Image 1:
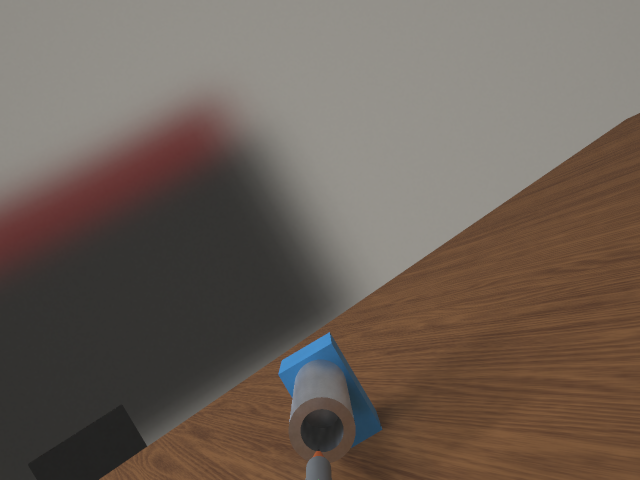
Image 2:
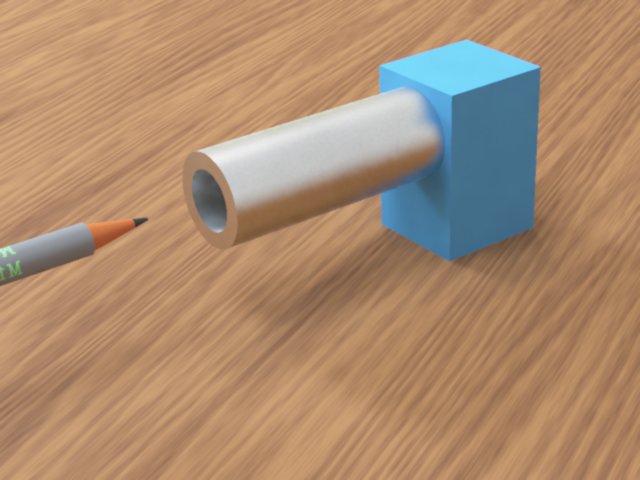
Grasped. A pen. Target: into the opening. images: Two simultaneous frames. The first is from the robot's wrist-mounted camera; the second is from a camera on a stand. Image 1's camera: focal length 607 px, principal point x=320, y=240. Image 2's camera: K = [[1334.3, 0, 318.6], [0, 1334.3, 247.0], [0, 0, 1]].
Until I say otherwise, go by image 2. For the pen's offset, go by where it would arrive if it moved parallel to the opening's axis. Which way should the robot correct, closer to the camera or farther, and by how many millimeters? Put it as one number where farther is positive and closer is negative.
-1.7 mm

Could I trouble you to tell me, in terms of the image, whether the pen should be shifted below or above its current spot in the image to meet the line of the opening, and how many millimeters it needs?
Below, 0.6 mm

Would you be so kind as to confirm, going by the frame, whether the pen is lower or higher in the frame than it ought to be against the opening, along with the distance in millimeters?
Higher, 0.6 mm
